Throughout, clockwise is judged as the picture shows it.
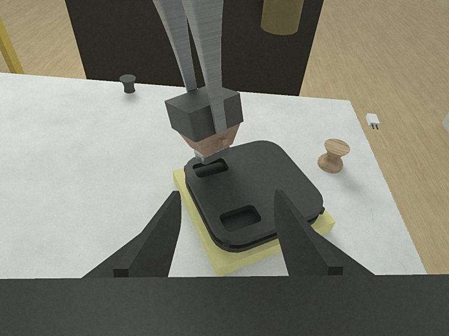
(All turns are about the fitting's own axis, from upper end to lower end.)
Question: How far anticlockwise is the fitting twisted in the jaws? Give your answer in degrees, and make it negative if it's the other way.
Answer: 9

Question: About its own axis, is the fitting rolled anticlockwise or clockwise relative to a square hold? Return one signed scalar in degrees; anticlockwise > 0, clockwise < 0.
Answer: 9
